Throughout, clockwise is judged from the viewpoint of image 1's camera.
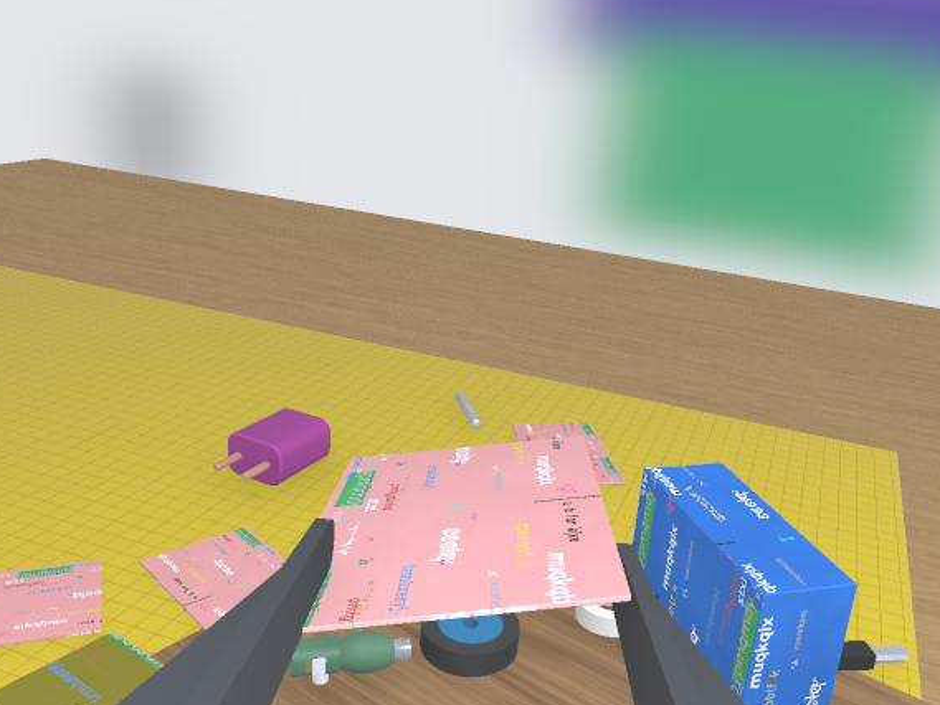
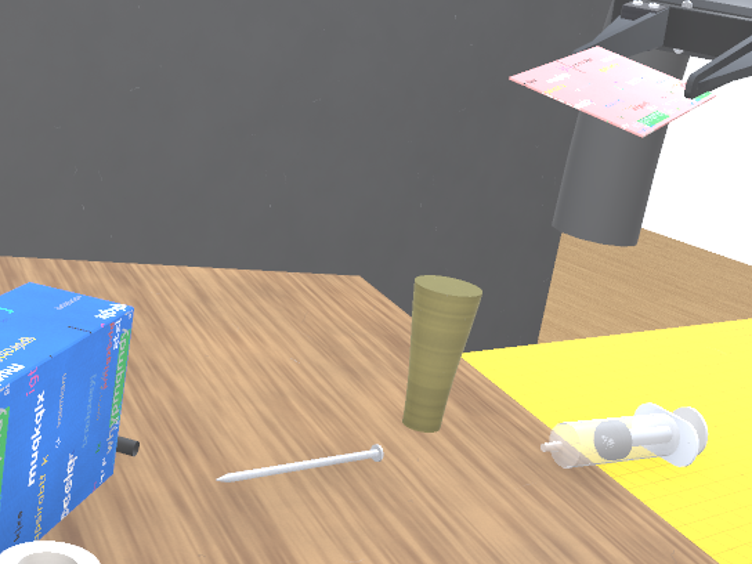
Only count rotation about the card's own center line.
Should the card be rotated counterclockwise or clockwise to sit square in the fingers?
clockwise
